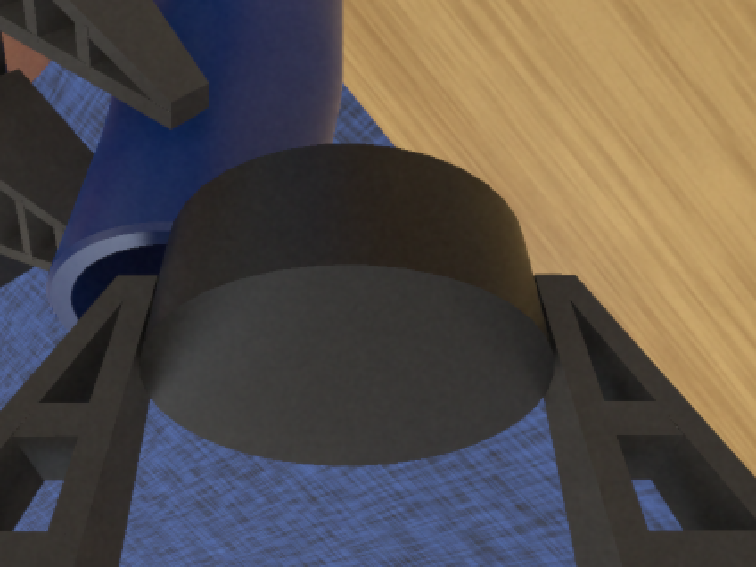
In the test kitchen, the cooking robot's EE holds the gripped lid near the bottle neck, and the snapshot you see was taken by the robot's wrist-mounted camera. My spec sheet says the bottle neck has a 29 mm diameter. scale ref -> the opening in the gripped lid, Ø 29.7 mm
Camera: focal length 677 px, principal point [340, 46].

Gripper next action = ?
Shift the gripped lid 15.3 mm left and 11.1 mm away from the camera. Then slide it straight on.
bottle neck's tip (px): [187, 312]
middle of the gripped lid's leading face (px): [345, 263]
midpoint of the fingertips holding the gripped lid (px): [345, 290]
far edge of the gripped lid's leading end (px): [325, 351]
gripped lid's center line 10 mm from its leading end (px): [346, 366]
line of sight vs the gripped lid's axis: 56 degrees
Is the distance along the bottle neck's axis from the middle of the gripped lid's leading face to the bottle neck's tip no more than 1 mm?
yes
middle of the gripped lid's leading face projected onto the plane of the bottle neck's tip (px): [345, 262]
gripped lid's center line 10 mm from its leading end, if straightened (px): [346, 366]
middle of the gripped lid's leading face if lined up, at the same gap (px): [187, 313]
